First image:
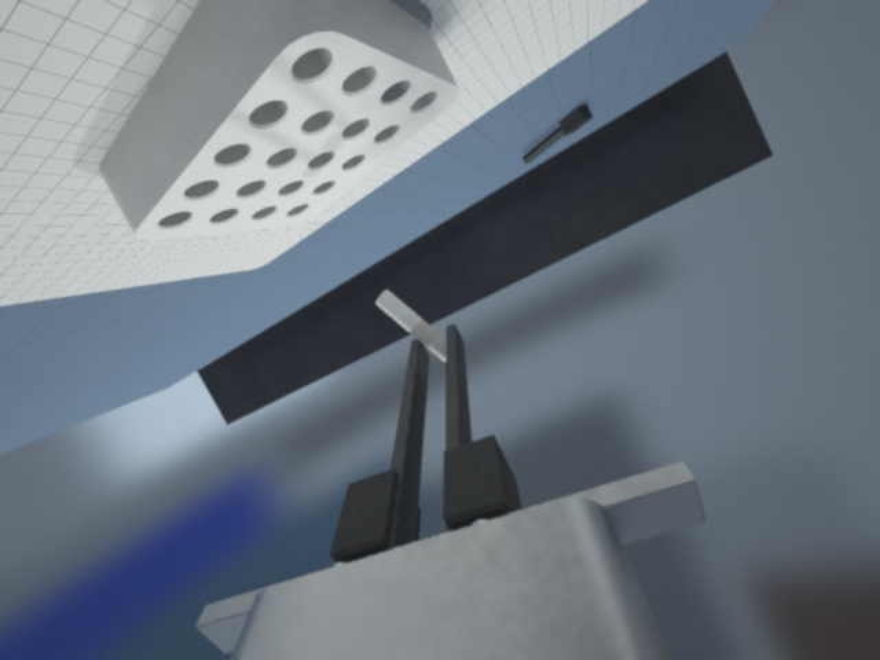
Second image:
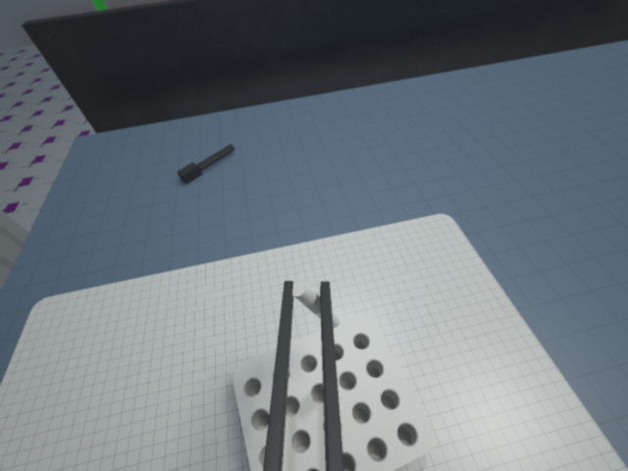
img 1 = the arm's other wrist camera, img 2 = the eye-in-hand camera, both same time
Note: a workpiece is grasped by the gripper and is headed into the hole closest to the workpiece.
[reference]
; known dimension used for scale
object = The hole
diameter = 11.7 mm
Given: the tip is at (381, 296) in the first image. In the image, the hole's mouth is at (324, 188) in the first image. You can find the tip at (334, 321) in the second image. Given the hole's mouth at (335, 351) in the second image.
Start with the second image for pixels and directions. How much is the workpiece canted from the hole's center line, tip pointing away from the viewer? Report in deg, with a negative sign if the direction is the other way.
0

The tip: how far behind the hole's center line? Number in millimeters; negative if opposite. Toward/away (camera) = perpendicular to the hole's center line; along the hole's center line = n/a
-1

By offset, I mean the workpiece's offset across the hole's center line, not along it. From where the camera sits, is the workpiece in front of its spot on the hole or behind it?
in front
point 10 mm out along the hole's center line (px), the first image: (335, 207)
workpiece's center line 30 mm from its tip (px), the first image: (430, 337)
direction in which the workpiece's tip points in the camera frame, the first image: [-0.76, -0.64, 0.01]
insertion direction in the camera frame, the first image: [-0.46, -0.89, -0.06]
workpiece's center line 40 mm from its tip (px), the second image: (300, 290)
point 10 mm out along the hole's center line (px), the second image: (335, 347)
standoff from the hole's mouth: 56 mm
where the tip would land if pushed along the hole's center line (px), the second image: (335, 353)
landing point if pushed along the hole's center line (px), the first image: (324, 187)
